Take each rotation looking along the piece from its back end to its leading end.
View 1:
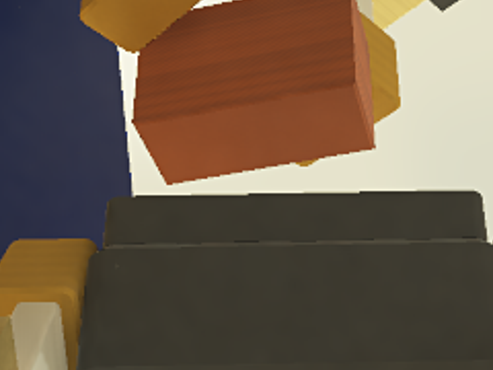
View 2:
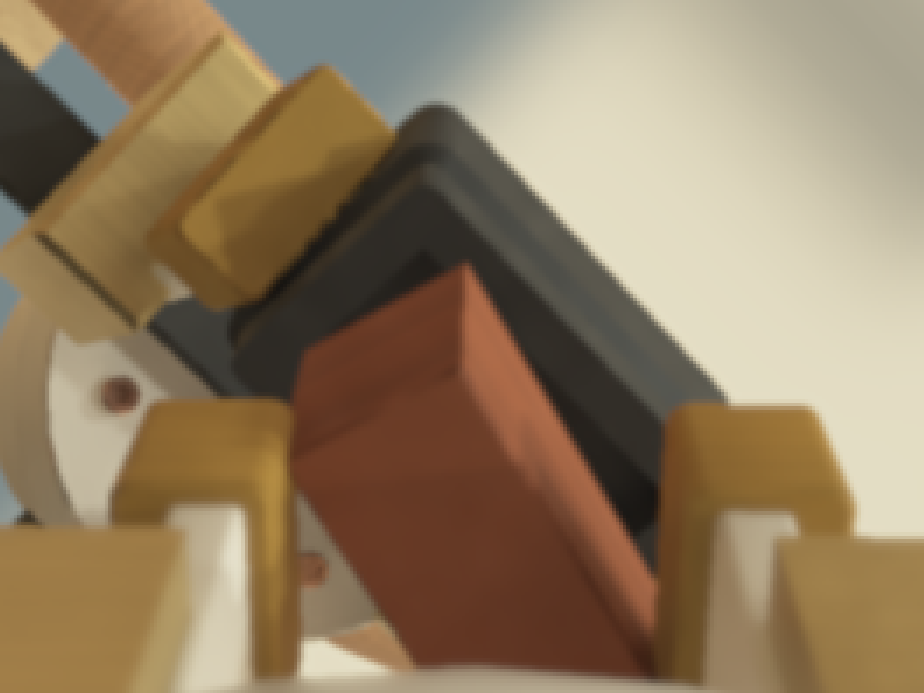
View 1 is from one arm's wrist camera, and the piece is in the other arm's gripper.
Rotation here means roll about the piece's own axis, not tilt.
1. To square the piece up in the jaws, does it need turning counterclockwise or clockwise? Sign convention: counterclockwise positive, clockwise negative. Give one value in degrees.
-30
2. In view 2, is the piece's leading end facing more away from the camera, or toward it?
Away
